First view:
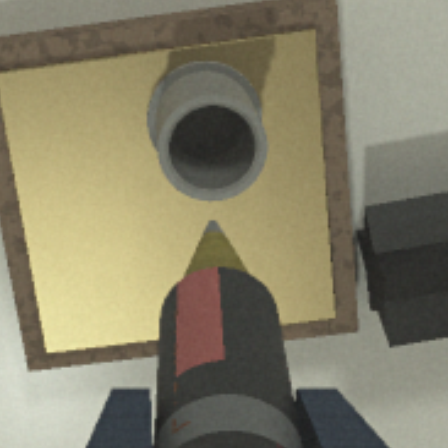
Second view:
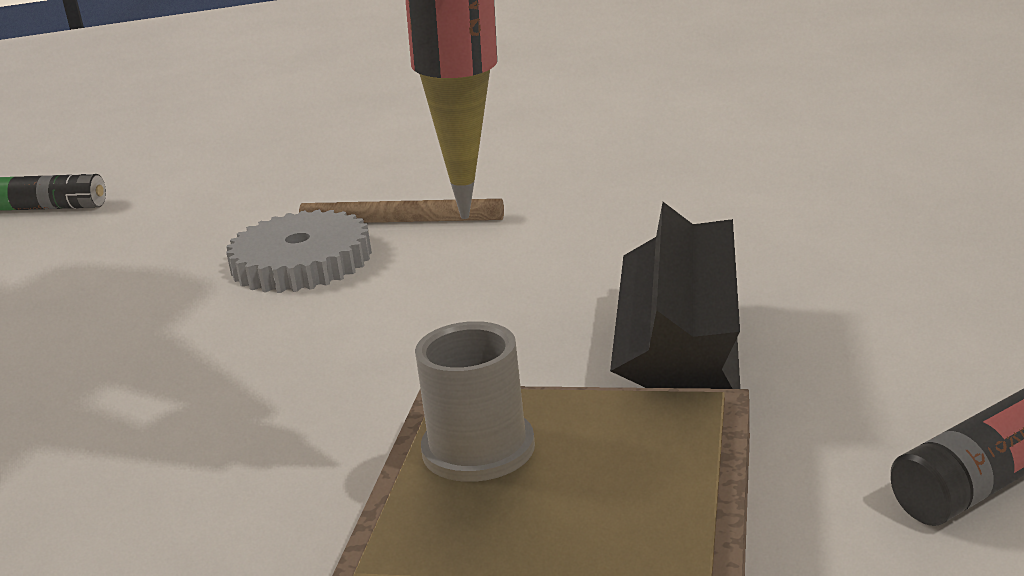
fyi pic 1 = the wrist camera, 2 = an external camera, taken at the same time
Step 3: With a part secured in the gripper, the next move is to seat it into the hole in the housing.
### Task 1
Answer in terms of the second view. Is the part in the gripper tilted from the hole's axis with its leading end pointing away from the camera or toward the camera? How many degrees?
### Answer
4.0° away
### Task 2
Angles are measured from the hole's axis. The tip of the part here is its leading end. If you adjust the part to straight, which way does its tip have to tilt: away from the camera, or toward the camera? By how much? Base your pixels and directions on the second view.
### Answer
Toward the camera, 4.0 degrees
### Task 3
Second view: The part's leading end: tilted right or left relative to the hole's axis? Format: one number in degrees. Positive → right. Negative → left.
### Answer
-2.7
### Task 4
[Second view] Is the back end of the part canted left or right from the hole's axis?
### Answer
Right
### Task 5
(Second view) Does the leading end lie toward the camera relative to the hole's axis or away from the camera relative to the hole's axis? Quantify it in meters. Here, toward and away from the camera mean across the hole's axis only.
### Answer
0.0041 m toward
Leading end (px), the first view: (212, 224)
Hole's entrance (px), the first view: (212, 149)
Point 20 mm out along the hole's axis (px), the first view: (220, 176)
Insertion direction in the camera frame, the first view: [0.00, -0.33, 0.94]
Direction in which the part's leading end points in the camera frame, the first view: [0.05, -0.39, 0.92]
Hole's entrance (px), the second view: (465, 345)
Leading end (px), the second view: (464, 217)
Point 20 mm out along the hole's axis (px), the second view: (455, 269)
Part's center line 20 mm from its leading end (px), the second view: (459, 133)
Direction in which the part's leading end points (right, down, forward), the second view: [0.04, 0.86, 0.50]
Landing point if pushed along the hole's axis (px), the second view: (481, 351)
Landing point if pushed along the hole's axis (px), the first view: (201, 170)
